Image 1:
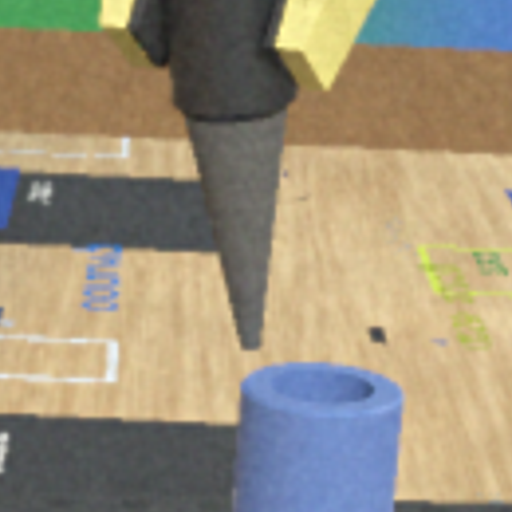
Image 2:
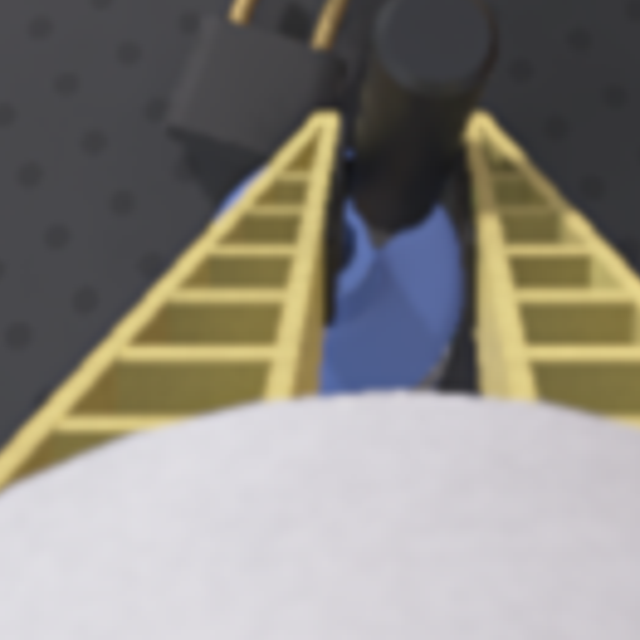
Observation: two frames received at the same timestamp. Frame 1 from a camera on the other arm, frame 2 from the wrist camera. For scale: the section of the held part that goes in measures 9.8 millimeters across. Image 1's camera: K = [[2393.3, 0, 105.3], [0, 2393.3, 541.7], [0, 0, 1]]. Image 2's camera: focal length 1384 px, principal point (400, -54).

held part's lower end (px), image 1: (250, 347)
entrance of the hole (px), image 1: (322, 386)
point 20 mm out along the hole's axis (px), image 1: (338, 182)
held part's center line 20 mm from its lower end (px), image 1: (237, 147)
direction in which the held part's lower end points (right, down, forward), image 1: [0.09, 0.91, 0.41]
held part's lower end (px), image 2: (376, 243)
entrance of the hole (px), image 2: (321, 244)
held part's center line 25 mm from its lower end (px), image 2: (393, 185)
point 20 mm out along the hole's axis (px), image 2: (312, 214)
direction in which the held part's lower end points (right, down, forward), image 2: [-0.10, 0.47, 0.88]
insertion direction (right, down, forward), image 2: [0.00, 0.38, 0.92]
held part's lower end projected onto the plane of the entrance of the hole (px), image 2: (377, 246)
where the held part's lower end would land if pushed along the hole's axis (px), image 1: (249, 371)
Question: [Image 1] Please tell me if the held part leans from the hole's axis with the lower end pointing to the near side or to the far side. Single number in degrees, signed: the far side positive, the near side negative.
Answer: 3
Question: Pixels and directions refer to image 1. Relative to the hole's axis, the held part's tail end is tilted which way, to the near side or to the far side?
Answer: near side
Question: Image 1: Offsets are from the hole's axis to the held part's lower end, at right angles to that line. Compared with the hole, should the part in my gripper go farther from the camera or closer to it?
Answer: It should go closer to the camera.
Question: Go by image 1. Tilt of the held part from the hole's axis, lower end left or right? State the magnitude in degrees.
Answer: 7 degrees right
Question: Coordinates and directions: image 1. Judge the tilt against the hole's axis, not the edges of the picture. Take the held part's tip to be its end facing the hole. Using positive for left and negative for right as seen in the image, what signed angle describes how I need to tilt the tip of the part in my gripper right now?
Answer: 7°
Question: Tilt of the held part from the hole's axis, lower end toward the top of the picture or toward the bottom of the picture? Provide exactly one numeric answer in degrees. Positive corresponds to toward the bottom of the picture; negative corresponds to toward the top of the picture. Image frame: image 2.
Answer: 5
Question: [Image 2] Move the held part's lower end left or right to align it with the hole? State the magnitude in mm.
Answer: 7.8 mm left
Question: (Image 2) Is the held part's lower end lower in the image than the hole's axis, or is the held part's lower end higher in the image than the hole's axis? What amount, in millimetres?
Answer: 0.3 mm lower
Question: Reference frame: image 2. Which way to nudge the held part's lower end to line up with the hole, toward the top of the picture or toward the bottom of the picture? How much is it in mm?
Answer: 0.3 mm up
